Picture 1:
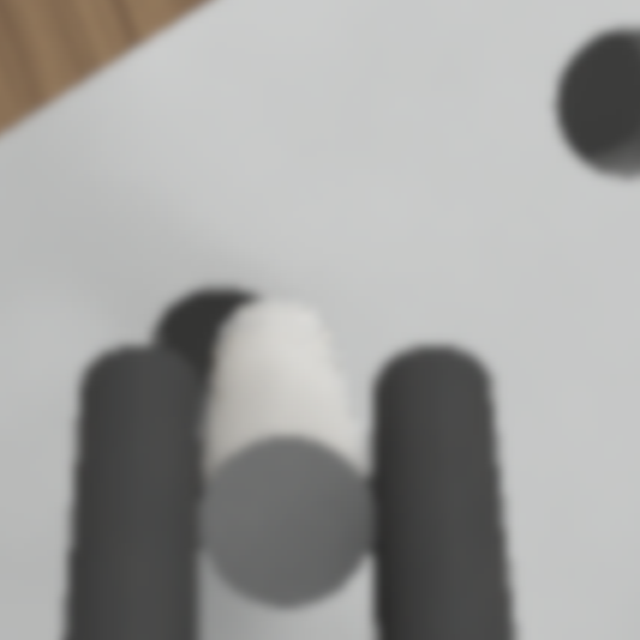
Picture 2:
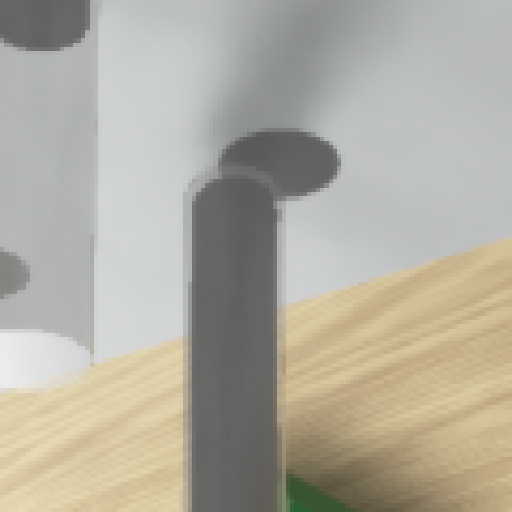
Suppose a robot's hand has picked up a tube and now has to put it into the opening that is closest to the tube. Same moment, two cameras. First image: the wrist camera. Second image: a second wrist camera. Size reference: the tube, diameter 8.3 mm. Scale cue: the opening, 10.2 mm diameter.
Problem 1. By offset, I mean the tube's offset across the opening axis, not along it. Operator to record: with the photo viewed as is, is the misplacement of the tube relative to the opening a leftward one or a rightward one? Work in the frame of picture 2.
Leftward
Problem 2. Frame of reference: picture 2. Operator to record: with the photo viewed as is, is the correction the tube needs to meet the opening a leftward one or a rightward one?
Rightward
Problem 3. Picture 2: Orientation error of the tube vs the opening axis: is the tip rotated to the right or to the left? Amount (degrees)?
0°
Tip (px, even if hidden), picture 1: (276, 359)
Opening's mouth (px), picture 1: (220, 360)
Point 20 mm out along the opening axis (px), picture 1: (216, 404)
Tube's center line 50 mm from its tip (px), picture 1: (285, 493)
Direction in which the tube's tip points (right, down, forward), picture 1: [0.00, -0.15, 0.99]
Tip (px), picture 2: (233, 190)
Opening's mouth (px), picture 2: (279, 165)
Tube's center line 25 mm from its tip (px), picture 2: (234, 470)
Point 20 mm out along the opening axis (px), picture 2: (281, 387)
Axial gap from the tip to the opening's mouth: 2.0 mm
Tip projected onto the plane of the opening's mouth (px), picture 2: (233, 168)
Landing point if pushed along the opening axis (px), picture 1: (276, 355)
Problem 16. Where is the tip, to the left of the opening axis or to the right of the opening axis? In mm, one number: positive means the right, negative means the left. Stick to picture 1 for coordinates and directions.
3.8
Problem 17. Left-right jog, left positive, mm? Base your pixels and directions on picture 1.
3.8 mm
